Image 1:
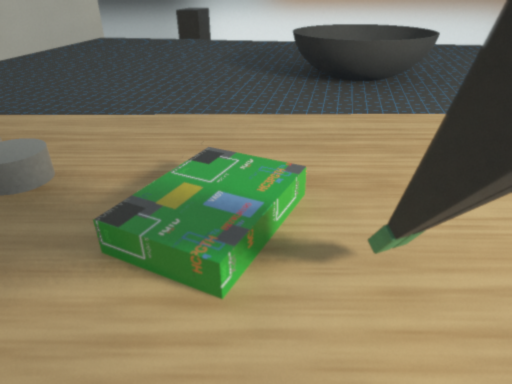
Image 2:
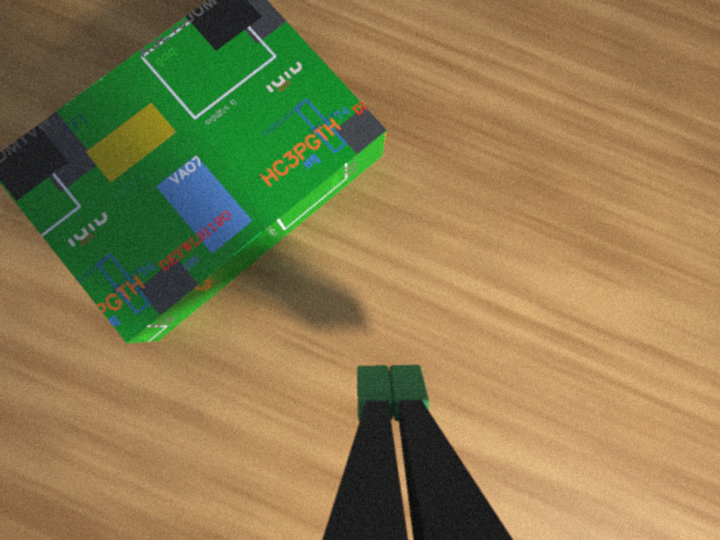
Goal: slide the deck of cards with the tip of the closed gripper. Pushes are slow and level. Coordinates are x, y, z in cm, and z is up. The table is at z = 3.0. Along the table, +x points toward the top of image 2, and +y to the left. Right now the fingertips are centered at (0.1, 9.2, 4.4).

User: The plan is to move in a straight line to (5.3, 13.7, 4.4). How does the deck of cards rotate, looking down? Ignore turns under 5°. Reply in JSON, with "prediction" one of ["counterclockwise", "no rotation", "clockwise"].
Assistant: {"prediction": "no rotation"}

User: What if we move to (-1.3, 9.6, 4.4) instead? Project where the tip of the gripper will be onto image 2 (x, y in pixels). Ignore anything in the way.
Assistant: (372, 424)

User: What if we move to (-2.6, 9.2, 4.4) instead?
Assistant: (389, 477)
